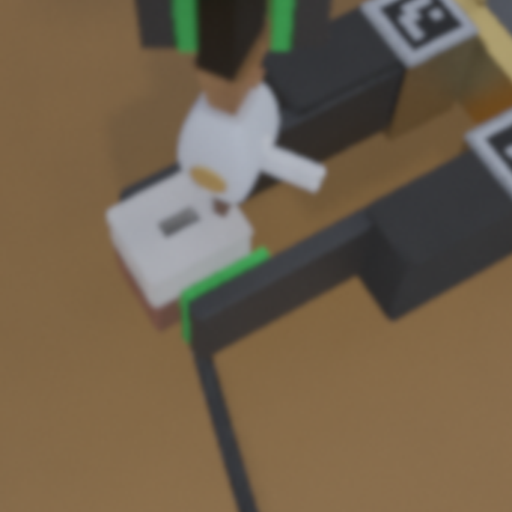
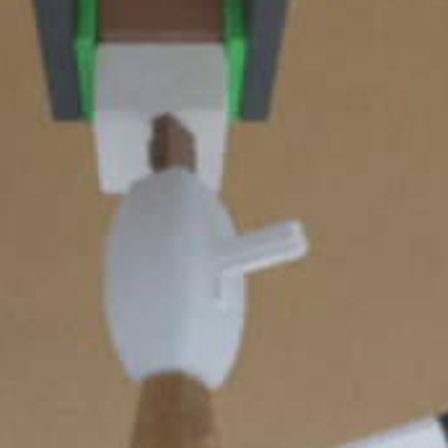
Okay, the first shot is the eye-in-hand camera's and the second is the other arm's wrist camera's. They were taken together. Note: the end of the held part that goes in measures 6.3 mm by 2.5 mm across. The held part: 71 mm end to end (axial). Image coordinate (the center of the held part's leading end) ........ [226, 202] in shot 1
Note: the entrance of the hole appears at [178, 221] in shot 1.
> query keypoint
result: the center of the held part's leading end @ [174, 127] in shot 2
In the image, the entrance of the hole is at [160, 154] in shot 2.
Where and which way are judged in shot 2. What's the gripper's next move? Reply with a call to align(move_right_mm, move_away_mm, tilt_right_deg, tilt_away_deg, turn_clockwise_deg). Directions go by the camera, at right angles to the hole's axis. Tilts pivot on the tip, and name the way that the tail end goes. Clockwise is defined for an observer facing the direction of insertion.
align(-1.7, 8.6, 0, 1, 34)
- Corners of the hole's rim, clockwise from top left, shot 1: [156, 223], [191, 204], [201, 219], [165, 238]
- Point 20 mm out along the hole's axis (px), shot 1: [173, 164]
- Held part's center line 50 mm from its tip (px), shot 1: [232, 22]
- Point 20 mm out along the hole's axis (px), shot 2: [160, 294]
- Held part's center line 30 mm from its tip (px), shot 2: [175, 357]
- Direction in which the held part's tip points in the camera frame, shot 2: [0.00, -0.91, 0.42]
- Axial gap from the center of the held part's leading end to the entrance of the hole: 1.5 mm
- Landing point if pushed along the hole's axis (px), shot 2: [173, 116]
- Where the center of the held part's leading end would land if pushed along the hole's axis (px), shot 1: [226, 206]

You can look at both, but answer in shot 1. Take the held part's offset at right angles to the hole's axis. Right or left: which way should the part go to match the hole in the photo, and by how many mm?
Left, 8.4 mm

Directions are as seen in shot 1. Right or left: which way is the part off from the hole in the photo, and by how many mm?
Right, 8.4 mm
